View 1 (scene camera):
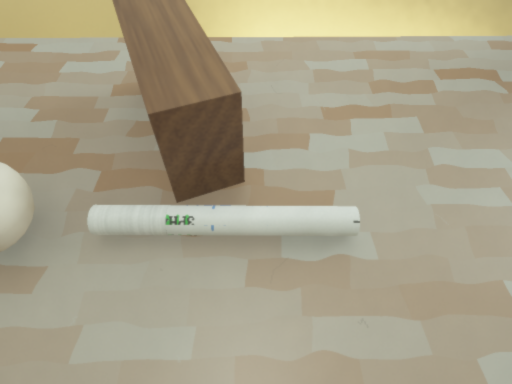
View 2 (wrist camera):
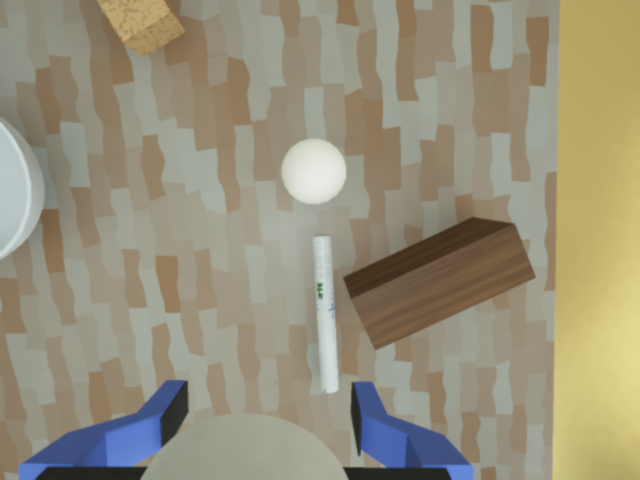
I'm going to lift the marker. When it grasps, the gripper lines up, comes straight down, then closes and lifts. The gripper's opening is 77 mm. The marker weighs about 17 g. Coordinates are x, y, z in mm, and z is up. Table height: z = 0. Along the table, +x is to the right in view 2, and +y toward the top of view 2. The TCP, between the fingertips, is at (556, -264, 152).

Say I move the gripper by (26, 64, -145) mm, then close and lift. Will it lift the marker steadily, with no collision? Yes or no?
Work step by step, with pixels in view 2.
Open fingertips: (273, 229) and (363, 231)
Their height above the table: 6 mm
Way in: clear.
The fingers overlap it by 10 mm from their tips.
Width at the pads: 16 mm
Once gripped, the pads press on it head-on.
Weight: about 17 g
Center of mass: (325, 313), 69 mm horizontally from the middle of where it's gripped
The pads can hold that.
Answer: Yes
